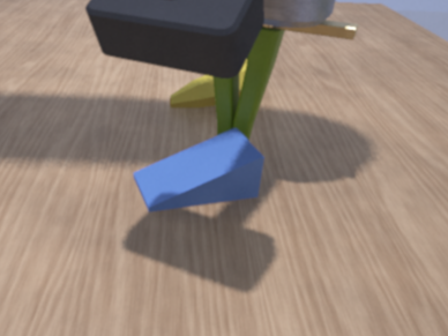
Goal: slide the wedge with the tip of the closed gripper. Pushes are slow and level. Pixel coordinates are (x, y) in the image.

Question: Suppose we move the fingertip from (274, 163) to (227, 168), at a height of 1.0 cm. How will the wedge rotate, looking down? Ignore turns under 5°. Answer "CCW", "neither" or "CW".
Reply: neither

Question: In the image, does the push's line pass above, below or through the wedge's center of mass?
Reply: Through it

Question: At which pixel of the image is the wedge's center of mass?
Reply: (208, 172)

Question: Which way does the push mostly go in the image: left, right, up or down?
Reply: left
